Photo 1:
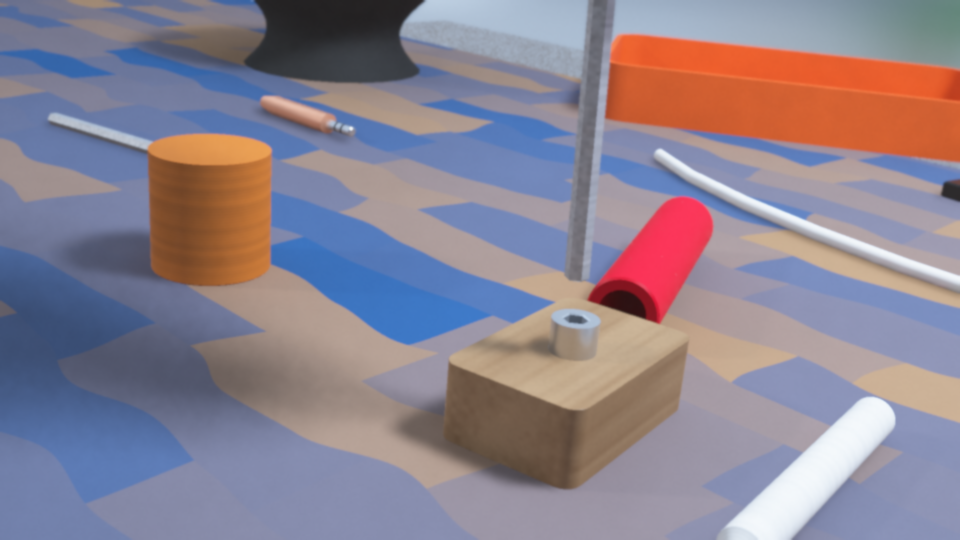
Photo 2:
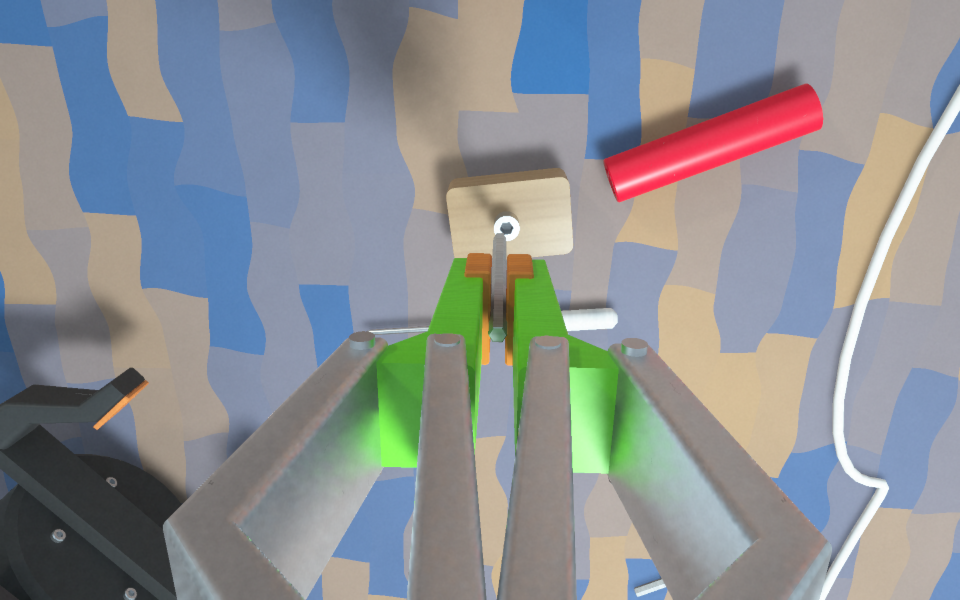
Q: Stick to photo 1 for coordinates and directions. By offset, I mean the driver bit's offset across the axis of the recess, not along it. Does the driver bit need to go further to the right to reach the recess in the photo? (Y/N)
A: Y
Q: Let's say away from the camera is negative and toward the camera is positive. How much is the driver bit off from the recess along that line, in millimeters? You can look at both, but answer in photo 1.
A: +2 mm
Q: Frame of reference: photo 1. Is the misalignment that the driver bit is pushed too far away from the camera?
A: No
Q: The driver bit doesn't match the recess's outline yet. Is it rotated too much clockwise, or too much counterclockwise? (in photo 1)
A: It's rotated too much clockwise.
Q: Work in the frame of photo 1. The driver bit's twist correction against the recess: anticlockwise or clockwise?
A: The twist correction is anticlockwise.
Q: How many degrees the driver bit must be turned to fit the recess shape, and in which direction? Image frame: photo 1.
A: 7° counterclockwise
